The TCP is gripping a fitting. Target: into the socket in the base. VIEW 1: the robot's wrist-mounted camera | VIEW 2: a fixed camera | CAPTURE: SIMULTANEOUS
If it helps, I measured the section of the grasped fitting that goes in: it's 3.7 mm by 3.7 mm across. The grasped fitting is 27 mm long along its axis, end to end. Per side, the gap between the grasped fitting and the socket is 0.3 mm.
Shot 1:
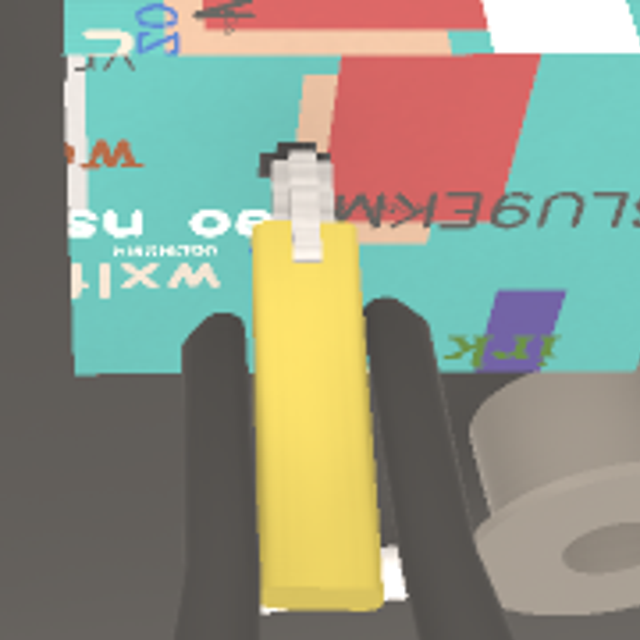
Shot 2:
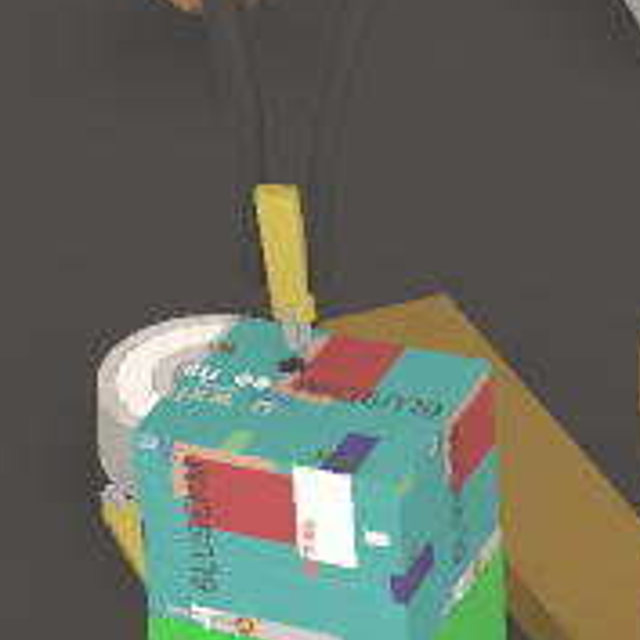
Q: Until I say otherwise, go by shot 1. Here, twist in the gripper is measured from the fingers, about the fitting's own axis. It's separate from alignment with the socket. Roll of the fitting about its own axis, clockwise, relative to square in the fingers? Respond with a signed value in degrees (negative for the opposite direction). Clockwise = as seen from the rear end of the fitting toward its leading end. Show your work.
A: Across its leading end, its midline runs from [271, 167] to [330, 168]
Square in the fingers, that would run from [271, 169] to [330, 166]
So it's rolled about 6° clockwise
So: 6
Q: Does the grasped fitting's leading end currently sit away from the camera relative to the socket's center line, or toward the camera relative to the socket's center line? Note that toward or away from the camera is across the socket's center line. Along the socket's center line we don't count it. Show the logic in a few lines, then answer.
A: Shot 1: leading end at [300, 168], socket at [294, 165]
Shot 2: leading end at [299, 343], socket at [292, 365]
Let g be the gap along the axis, d the offset away from shot 1's camera, and s the offset to the right in shot 1
s ≈ 0.4 mm
In shot 1 it looks 0.2 mm out along the axis: 0.78 g + 0.63 d = 0.2
In shot 2 it looks 3.2 mm out along the axis: 0.85 g - 0.49 d - 0.17 s = 3.2
Solving: g = 2.4 mm, d = -2.6 mm
So: Toward
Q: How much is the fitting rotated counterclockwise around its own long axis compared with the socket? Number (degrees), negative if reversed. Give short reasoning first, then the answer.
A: Across its leading end, its midline runs from [271, 167] to [330, 168]
Matched to the socket, that would run from [271, 167] to [330, 169]
So it's rolled about 2° counterclockwise
So: 2
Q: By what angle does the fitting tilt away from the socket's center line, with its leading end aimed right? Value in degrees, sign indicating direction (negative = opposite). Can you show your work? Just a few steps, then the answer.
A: Leading end at [300, 168]
20 mm back along its center line: [314, 464]
If it were straight, that would be at [332, 455]
The difference has a component of 19.2 px left
At about 18.34 px/mm, that's 19.2 / 18.34 = 1.0 mm
Its rear end leans asin(1.0 / 20) = 3° that way, so its leading end points right
So: 3
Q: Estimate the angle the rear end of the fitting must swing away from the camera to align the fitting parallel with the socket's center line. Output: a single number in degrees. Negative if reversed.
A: -3
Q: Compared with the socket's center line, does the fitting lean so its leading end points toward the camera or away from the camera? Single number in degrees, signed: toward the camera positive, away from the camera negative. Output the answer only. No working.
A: 3
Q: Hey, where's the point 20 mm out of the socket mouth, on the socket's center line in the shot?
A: [323, 441]
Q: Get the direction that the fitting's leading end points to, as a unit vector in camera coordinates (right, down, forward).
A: [0.03, -0.73, 0.68]
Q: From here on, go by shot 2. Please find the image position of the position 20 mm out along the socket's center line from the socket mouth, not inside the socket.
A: [284, 251]
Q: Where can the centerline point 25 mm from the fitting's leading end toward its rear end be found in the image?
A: [277, 203]
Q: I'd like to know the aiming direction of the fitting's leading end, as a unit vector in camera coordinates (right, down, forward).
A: [0.14, 0.84, 0.52]
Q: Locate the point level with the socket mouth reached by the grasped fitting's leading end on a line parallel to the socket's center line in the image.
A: [300, 356]
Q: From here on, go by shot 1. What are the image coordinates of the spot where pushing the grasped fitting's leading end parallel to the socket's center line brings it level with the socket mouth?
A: [297, 140]
